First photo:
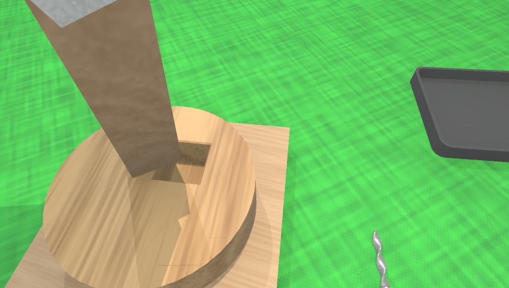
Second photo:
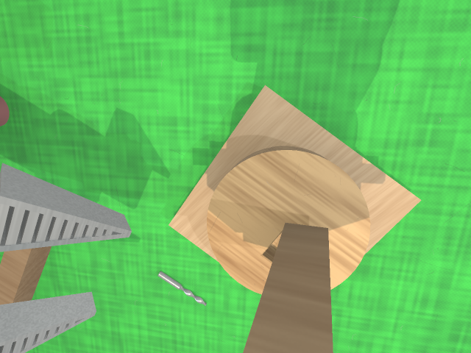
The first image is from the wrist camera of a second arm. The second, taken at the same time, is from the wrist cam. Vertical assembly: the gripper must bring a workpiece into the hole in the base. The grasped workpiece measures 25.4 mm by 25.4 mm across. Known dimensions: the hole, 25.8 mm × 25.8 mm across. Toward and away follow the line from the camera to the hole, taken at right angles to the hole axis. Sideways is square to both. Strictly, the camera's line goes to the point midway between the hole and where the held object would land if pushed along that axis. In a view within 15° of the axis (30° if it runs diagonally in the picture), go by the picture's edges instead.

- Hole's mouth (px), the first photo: [182, 160]
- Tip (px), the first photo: [150, 148]
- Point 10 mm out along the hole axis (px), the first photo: [177, 149]
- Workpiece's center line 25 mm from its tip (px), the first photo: [139, 121]
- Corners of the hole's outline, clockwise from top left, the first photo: [167, 139], [210, 144], [199, 183], [151, 178]
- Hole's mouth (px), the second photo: [288, 253]
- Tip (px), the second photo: [305, 243]
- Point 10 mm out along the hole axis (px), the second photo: [289, 261]
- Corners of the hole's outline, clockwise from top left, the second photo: [285, 228], [316, 251], [292, 277], [262, 255]
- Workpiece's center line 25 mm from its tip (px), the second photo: [301, 268]
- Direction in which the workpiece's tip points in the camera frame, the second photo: [0.33, -0.27, 0.90]
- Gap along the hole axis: 8.6 mm
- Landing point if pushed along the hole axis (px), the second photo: [303, 237]
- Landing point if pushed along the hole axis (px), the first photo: [154, 157]

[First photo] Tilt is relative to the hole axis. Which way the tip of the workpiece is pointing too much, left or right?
It points too much to the left.

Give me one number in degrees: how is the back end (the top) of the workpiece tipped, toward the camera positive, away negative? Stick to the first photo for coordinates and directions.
+11°

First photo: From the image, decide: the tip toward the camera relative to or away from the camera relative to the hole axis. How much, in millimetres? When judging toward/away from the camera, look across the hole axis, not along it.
9.3 mm away

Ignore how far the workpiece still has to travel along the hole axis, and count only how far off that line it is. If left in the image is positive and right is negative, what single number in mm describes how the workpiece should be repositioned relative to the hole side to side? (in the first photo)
-12.4 mm

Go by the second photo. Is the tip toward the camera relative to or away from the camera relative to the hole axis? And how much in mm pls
10.5 mm toward

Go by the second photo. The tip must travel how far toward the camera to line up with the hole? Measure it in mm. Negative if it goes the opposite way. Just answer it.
-10.5
